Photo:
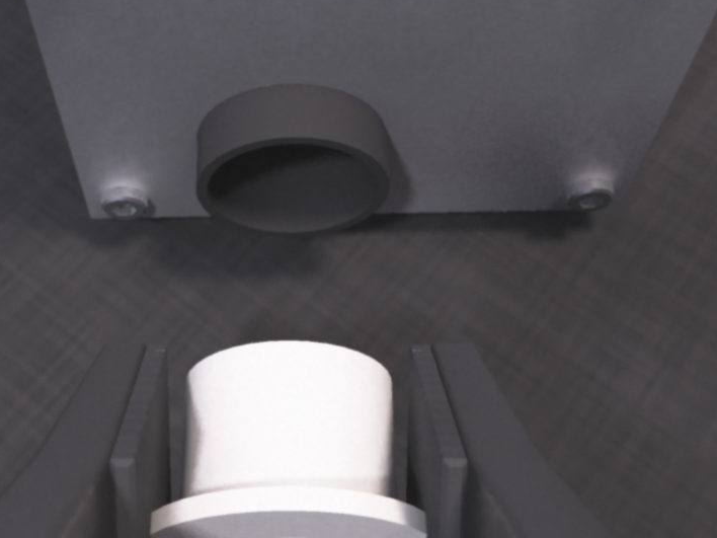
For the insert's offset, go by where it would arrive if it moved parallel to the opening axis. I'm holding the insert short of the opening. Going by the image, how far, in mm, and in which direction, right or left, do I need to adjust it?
1.0 mm, right

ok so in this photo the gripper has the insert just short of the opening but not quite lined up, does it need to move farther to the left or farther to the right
farther to the right

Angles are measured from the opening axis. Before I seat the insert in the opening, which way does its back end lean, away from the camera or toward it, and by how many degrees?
Toward the camera, by 2 degrees.

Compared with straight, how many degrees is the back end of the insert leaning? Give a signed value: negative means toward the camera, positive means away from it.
-2°

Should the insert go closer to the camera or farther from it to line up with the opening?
Farther

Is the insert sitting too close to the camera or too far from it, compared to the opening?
Too close

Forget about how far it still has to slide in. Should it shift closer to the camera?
No
